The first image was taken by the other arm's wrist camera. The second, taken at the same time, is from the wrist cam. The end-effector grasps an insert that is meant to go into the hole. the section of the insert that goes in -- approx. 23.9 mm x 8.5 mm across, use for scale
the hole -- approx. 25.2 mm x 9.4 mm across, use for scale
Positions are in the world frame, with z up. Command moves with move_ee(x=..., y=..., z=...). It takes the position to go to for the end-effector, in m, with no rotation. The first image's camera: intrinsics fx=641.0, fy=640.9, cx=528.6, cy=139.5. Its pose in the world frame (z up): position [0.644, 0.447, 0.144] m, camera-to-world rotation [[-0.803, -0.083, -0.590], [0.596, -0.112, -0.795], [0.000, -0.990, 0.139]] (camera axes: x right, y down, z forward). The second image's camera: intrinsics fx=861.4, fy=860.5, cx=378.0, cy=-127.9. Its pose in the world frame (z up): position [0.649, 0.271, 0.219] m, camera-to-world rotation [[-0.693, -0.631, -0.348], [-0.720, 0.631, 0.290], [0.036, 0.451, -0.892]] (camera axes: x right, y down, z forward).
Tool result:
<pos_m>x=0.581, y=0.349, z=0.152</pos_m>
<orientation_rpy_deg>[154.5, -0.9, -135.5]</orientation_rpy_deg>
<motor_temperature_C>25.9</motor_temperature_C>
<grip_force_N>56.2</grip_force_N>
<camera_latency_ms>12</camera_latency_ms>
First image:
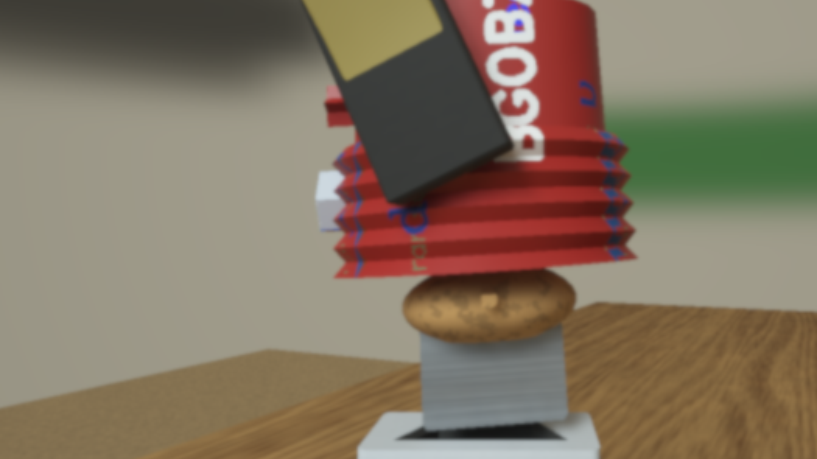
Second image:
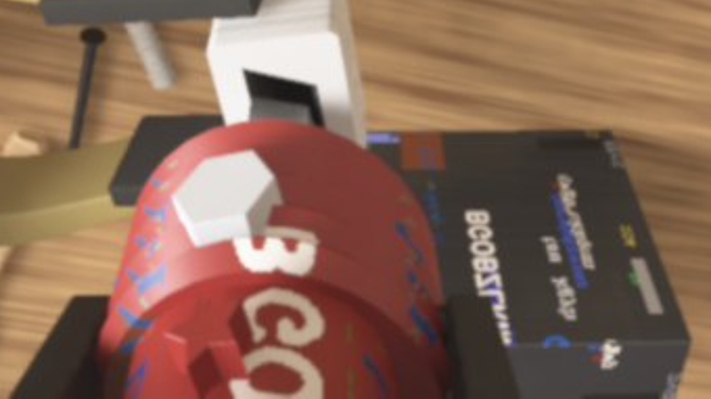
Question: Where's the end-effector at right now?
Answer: x=0.581, y=0.349, z=0.152
